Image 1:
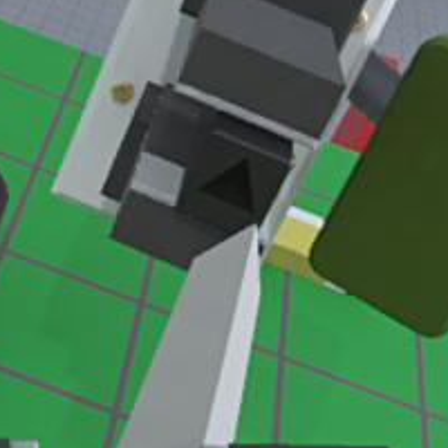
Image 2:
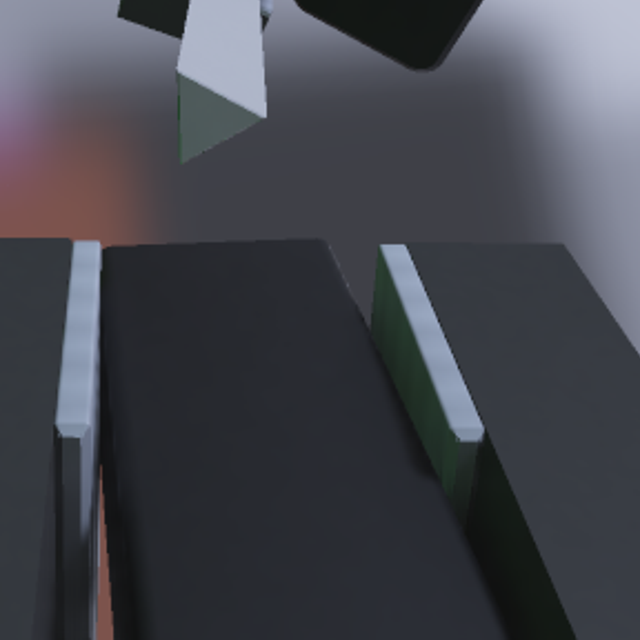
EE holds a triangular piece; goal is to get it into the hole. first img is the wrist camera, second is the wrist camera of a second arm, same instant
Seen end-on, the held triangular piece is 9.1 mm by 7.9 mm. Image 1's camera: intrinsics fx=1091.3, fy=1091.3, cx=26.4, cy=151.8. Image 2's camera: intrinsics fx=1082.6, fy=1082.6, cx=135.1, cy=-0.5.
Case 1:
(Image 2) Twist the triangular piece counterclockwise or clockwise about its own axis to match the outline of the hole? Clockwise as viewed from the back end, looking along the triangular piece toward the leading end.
Counterclockwise
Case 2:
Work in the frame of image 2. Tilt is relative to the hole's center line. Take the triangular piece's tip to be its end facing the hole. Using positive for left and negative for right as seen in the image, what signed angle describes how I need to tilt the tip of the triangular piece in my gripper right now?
-8°
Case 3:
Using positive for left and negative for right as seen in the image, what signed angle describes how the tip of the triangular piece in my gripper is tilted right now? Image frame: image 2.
8°
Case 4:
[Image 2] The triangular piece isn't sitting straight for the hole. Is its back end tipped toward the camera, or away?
Away
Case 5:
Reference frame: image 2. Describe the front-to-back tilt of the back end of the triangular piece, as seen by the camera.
Leaning away from the camera
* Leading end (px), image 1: [236, 258]
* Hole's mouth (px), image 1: [232, 187]
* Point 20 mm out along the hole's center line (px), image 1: [222, 249]
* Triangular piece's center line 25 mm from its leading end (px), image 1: [218, 326]
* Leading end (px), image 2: [207, 118]
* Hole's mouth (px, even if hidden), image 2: [210, 328]
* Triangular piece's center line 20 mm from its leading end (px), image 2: [213, 54]
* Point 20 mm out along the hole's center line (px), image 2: [173, 176]
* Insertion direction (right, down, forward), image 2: [0.09, 0.33, -0.94]
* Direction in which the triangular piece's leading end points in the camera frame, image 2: [-0.10, 0.24, -0.97]
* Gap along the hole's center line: 29 mm
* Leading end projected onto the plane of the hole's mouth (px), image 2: [275, 315]
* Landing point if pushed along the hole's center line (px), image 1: [248, 166]
